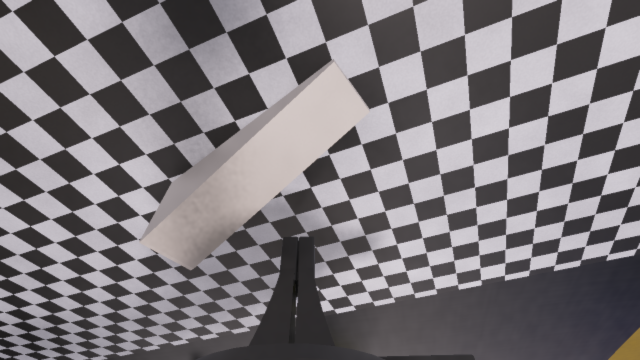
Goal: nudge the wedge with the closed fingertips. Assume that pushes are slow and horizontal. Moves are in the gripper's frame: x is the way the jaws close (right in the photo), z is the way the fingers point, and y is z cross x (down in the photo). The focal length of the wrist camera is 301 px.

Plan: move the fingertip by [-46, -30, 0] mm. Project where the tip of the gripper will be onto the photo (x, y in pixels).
[182, 202]

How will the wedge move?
It slides, and turns clockwise by about 35° (seen from above).

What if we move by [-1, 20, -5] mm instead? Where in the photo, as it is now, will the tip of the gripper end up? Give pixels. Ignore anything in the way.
[299, 278]
